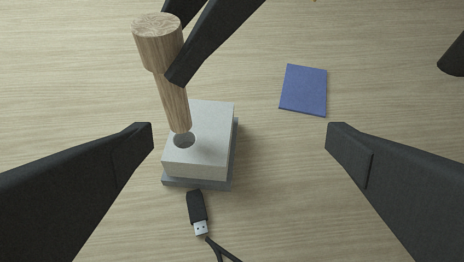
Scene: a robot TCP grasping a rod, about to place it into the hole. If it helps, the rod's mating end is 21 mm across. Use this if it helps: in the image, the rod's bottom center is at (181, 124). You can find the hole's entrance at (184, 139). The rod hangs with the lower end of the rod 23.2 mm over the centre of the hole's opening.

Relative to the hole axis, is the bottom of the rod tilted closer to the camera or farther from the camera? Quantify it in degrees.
0°
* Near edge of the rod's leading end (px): (183, 133)
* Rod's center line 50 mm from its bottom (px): (170, 83)
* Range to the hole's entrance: 24.1 cm
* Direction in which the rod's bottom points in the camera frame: [-0.03, 0.61, 0.79]
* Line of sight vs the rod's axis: 41°
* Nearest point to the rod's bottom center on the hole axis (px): (180, 124)
